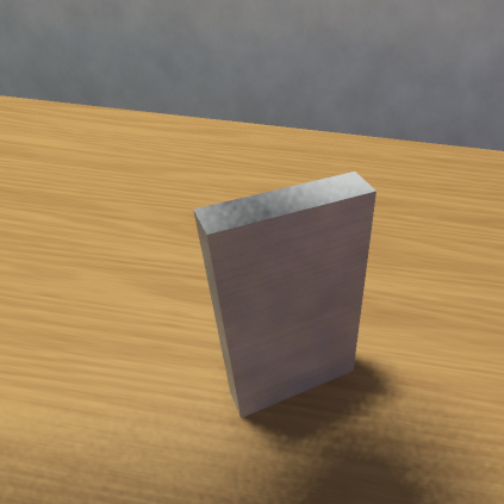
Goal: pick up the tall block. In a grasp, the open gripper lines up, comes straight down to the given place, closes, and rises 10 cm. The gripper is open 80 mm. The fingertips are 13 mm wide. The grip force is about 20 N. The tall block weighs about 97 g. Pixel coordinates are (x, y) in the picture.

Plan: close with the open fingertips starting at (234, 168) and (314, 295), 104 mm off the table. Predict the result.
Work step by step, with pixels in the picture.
Way in: clear.
The fingers overlap it by 6 mm from their tips.
Width at the pads: 15 mm
Once gripped, the pads press on it head-on.
Weight: about 97 g
Center of mass: (291, 308), 8 mm horizontally from the middle of where it's gripped
The pads can hold that.
Answer: It's held firmly, and lifts cleanly.
